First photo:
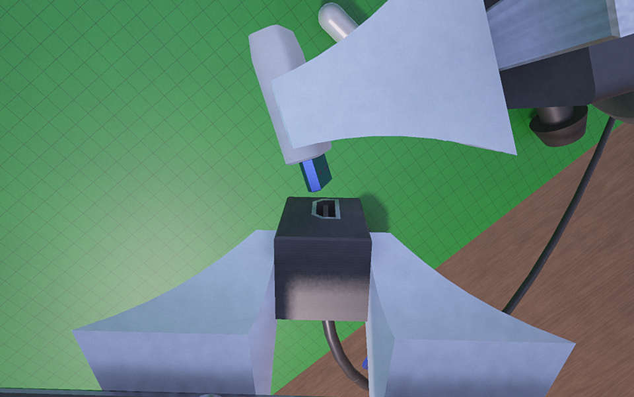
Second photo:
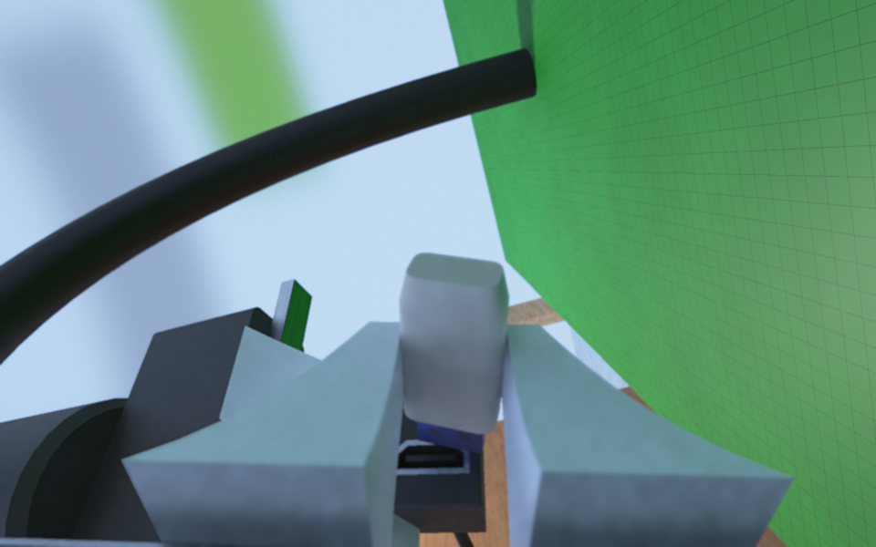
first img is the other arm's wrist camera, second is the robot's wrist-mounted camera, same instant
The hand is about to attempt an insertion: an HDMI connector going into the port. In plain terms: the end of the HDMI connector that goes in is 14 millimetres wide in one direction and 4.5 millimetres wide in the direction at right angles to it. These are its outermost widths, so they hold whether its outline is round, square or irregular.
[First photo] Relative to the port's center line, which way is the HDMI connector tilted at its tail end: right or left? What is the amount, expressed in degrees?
left, 18°
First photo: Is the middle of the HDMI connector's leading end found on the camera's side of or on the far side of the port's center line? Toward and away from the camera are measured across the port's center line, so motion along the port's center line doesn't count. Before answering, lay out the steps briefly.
The first photo: tip at (320, 186), port at (325, 208)
The second photo: tip at (452, 439), port at (430, 456)
Let g be the gap along the axis, d the offset away from the first photo's camera, and s the offset to the right in the first photo
s ≈ -1.7 mm
In the first photo it looks 6.3 mm out along the axis: 0.95 g + 0.32 d = 6.3
In the second photo it looks 5.5 mm across the axis (right is positive): 0.94 d - 0.34 s = 5.5
Solving: g = 4.9 mm, d = 5.2 mm
So: far side
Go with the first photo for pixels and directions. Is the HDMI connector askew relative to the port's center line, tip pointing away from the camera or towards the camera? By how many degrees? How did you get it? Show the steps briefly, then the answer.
If it were straight, the HDMI connector would be seen about 75° from end-on
It's seen about 81° from end-on
Its tail end leans 81 - 75 = 6° away from the camera, so its tip points towards the camera
So: towards, 6°
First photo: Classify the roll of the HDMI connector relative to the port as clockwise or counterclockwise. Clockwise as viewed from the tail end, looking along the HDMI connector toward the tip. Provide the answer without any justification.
clockwise
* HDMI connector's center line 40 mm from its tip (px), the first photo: (275, 46)
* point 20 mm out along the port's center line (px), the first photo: (327, 136)
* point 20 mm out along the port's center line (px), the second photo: (417, 419)
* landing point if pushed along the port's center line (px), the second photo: (454, 448)
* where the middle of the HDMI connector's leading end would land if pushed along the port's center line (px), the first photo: (319, 202)
